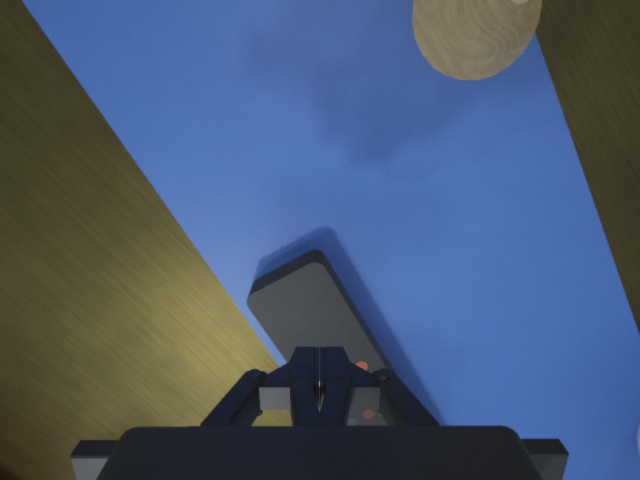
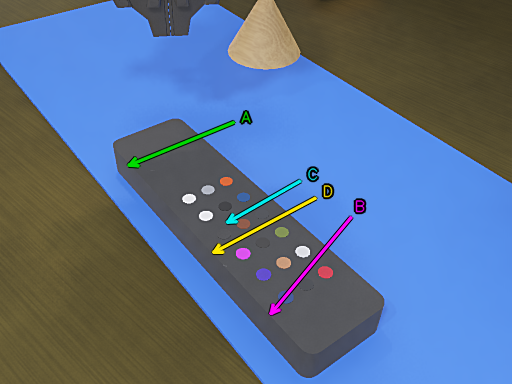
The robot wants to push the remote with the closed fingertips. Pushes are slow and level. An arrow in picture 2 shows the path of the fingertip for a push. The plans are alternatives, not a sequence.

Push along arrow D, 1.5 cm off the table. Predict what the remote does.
It slides, and turns clockwise by about 35° (seen from above).

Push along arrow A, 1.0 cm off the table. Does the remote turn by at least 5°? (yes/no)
yes

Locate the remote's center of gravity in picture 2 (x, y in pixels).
(229, 223)
